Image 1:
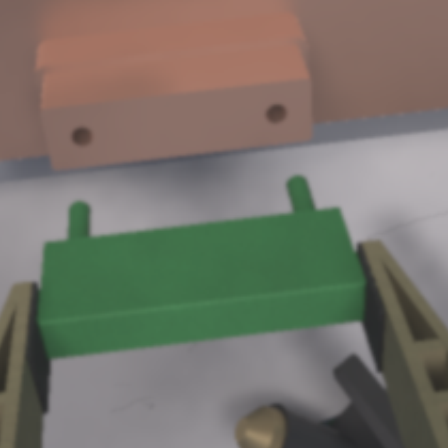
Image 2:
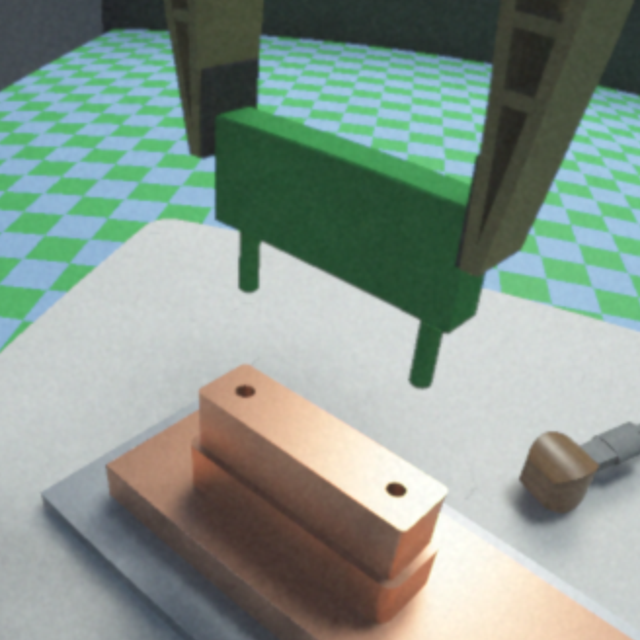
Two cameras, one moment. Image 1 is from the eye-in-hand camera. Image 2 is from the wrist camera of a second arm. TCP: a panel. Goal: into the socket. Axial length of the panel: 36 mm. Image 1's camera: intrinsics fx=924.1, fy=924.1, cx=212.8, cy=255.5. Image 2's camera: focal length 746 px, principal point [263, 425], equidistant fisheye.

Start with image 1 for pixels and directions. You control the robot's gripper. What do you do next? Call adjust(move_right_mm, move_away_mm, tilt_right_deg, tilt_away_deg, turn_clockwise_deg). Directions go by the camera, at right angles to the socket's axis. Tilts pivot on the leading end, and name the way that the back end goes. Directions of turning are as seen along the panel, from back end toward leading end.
adjust(0.0, 0.0, 0, 0, 0)
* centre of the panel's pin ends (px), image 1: [188, 195]
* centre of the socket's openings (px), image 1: [179, 125]
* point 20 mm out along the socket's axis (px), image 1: [186, 176]
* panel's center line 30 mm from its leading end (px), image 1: [201, 297]
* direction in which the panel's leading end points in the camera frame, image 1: [-0.09, -0.62, 0.78]
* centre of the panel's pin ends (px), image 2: [328, 332]
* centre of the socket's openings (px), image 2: [316, 437]
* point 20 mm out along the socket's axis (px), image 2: [325, 360]
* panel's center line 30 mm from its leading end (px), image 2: [343, 184]
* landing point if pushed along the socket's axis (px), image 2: [316, 437]
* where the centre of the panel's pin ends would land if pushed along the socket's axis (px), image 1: [179, 125]
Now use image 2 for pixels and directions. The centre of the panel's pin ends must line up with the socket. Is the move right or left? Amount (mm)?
0 mm
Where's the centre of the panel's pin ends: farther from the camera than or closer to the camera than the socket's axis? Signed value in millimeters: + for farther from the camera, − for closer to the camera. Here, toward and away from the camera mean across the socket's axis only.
0
